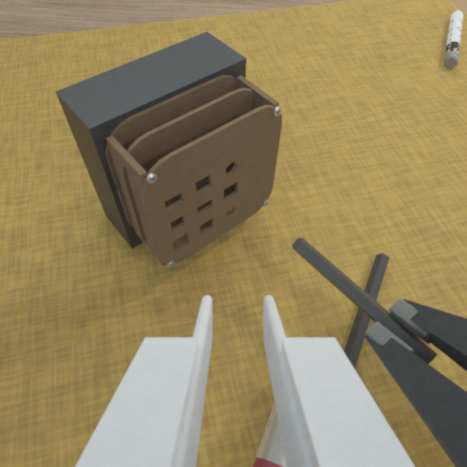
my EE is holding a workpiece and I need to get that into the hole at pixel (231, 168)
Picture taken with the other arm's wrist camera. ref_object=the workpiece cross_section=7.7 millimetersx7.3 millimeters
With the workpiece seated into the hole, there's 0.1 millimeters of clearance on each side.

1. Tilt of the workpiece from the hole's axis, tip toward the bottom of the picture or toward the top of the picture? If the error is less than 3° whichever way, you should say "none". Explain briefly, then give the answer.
Tip at (296, 242)
50 mm back along its center line: (375, 311)
If it were straight, that would be at (373, 313)
The difference has a component of 2.3 px toward the top of the picture
At about 2.21 px/mm, that's 2.3 / 2.21 = 1.0 mm
Its tail end leans asin(1.0 / 50) = 1° that way, so its tip points toward the bottom of the picture
=> none
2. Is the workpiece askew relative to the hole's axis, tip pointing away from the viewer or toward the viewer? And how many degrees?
3° away
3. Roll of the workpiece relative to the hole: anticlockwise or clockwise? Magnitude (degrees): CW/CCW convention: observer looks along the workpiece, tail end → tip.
Can't tell exactly from this view: somewhere between 3° anticlockwise and 31° anticlockwise. A closer look or another angle would help.
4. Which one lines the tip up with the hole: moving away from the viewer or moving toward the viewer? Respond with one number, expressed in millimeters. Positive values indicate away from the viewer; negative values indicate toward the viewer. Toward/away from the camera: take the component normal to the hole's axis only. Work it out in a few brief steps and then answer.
Tip at (296, 242), hole at (231, 168)
Gap along the axis ≈ 40.2 mm
Pushed straight in, it lands at (246, 196)
Its miss has a component of 29.4 px away from the viewer
Scale that way ≈ 0.97 px/mm
Offset = 29.4 / 0.97 = 30.3 mm
=> -30.3
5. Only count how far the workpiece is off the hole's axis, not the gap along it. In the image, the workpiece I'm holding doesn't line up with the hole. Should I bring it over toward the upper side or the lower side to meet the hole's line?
upper
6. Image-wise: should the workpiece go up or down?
Up
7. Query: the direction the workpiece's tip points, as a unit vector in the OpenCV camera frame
[-0.63, -0.61, 0.48]
